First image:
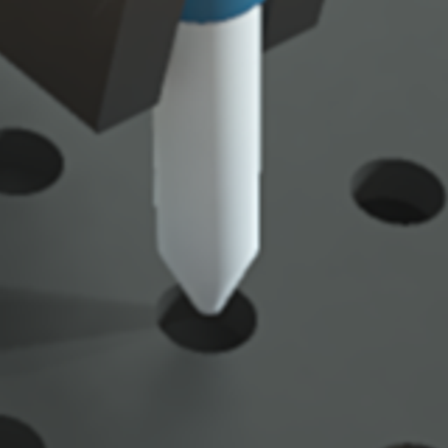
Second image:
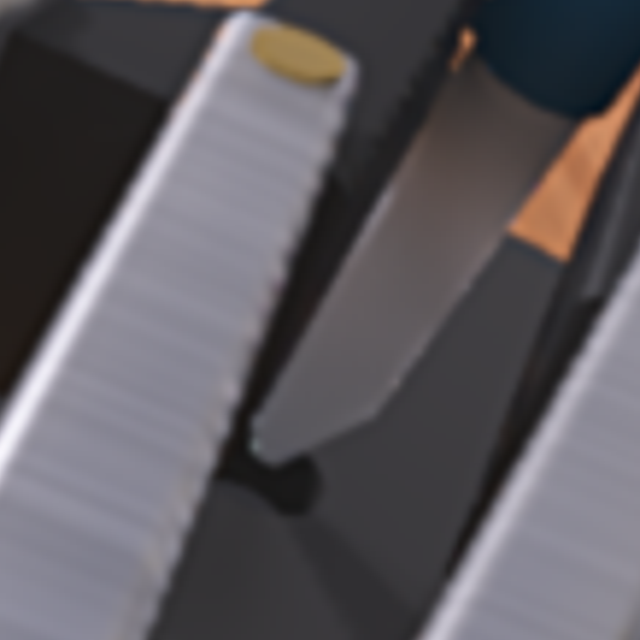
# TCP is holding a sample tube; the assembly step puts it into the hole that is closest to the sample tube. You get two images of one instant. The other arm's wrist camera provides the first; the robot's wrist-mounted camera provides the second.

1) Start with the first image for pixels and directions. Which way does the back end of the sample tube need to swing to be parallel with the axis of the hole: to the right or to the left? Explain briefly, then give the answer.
Tip at (208,304)
30 mm back along its center line: (204,47)
If it were straight, that would be at (245,48)
The difference has a component of 41.1 px to the left
At about 12.32 px/mm, that's 41.1 / 12.32 = 3.3 mm
Its back end leans asin(3.3 / 30) = 6° that way, so its tip points to the right
Answer: right
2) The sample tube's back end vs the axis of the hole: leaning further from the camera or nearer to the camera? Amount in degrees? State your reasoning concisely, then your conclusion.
Tip at (208,304)
30 mm back along its center line: (204,47)
If it were straight, that would be at (245,48)
The difference has a component of 3.2 px nearer to the camera
At about 8.08 px/mm, that's 3.2 / 8.08 = 0.4 mm
Its back end leans asin(0.4 / 30) = 1° that way, so its tip points further from the camera
Answer: 1 degree nearer
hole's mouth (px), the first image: (206,315)
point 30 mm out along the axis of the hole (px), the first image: (242,62)
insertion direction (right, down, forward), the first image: [-0.11, 0.65, 0.76]
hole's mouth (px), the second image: (261,468)
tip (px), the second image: (268,451)
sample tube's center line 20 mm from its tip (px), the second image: (412,247)
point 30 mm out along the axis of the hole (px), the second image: (455,121)
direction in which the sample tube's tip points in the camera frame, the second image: [-0.57, 0.72, 0.39]
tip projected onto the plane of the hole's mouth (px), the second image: (259,467)
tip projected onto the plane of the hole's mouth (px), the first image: (207,315)
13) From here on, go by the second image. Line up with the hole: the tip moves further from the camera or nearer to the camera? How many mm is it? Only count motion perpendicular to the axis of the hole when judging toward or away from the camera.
0.0 mm
